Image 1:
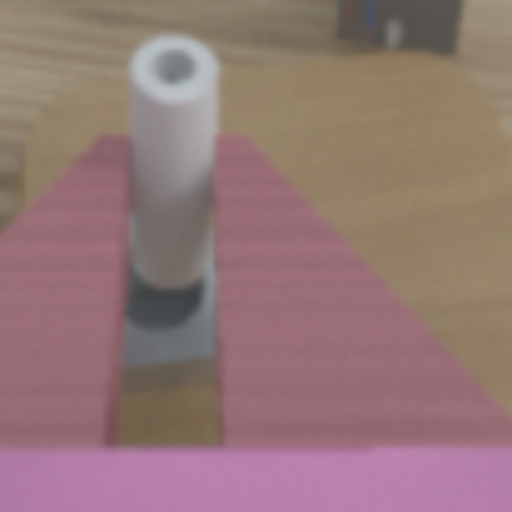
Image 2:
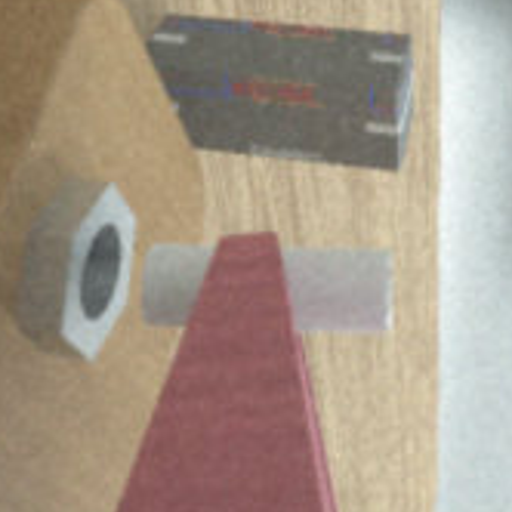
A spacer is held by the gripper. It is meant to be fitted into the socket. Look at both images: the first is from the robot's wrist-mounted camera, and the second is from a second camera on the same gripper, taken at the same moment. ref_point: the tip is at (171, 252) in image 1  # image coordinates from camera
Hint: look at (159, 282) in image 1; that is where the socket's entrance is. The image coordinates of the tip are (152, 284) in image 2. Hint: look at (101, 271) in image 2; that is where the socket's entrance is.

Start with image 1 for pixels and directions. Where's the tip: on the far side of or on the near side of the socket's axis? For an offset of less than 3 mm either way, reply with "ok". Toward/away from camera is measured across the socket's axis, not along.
ok

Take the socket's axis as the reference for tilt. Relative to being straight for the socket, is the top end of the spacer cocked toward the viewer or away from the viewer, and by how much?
Away from the viewer, 7°
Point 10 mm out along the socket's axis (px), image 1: (157, 232)
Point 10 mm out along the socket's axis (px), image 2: (181, 283)
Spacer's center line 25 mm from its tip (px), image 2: (362, 290)
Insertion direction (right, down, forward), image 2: [-0.98, -0.08, 0.20]
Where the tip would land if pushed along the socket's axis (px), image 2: (104, 277)
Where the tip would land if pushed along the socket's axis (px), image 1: (171, 282)
